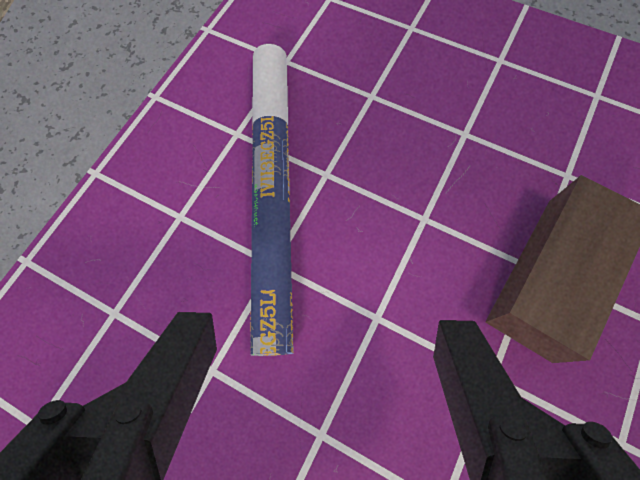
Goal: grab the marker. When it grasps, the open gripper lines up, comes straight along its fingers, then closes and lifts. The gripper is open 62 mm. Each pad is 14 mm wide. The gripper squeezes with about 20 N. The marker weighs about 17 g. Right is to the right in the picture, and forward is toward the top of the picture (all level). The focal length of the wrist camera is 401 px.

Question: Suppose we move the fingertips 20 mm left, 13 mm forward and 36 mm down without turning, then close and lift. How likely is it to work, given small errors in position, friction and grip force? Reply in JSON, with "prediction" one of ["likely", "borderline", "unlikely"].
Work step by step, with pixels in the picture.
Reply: Open fingertips: (192, 309) and (356, 314)
Their height above the table: 12 mm
Way in: clear.
The fingers overlap it by 13 mm from their tips.
Width at the pads: 15 mm
Once gripped, the pads press on it about 5° from head-on.
Weight: about 17 g
Center of mass: (270, 185)
The pads can hold that.
Answer: {"prediction": "likely"}

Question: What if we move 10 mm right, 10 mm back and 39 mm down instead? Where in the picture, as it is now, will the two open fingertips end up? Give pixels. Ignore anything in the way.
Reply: (268, 373) and (440, 379)
